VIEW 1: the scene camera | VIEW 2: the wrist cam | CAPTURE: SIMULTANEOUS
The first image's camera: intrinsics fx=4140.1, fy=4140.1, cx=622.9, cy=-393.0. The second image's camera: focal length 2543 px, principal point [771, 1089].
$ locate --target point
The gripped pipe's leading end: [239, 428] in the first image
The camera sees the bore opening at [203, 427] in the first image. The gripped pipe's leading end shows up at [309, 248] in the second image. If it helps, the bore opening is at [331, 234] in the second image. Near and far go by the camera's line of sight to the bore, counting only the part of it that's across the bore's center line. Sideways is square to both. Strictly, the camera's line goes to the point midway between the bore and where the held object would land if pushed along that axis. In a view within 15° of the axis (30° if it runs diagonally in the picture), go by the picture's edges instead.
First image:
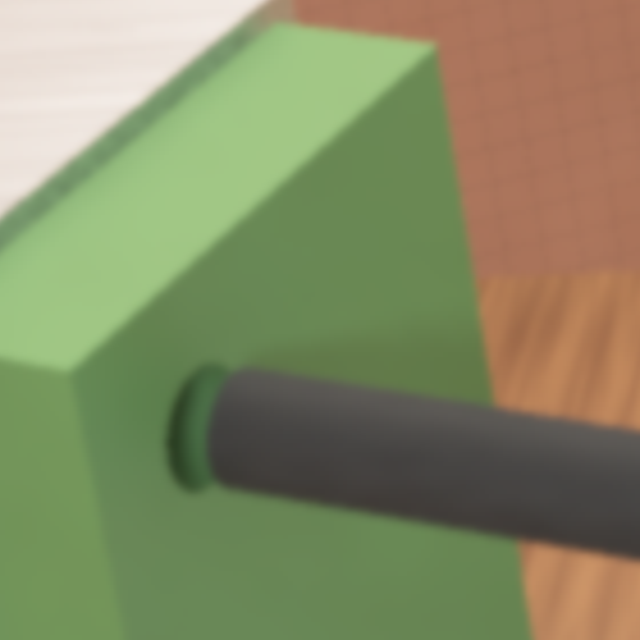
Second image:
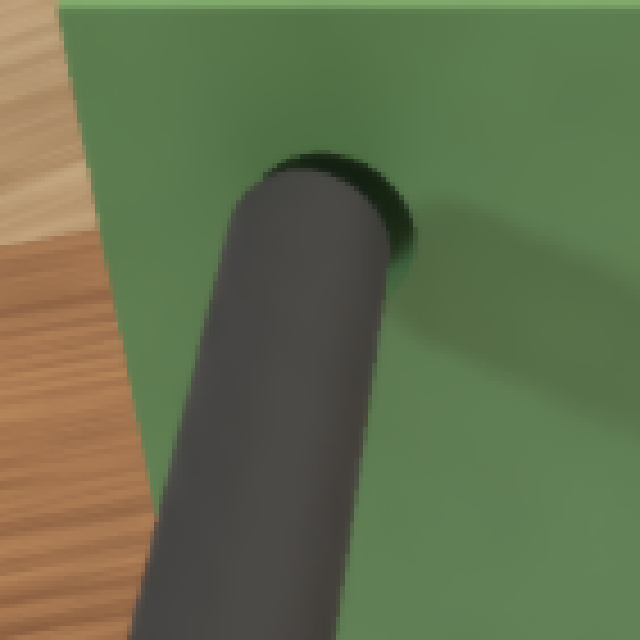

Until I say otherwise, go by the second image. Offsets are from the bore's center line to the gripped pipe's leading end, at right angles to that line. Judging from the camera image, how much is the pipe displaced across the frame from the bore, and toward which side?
1.1 mm toward the left
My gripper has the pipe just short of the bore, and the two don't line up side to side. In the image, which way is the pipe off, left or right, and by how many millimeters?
Left, 1.1 mm
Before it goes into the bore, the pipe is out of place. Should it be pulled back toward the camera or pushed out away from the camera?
Pushed out
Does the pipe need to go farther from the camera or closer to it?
Farther from the camera, by 0.8 mm.
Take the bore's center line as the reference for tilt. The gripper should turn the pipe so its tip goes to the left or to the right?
So the tip goes to the right.
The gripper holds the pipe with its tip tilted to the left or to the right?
The tip is tilted to the left.
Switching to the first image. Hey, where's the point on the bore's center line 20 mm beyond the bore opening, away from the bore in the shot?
[414, 469]
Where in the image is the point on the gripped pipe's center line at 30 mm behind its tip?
[572, 484]
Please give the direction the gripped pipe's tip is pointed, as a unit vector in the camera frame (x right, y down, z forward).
[-0.89, -0.05, 0.46]
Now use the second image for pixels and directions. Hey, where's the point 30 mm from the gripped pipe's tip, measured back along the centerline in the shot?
[256, 519]
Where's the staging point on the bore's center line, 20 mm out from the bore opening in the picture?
[287, 399]
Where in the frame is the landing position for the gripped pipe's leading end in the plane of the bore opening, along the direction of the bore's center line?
[317, 216]
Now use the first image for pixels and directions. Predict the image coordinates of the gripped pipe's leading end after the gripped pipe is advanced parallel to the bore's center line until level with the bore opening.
[196, 420]
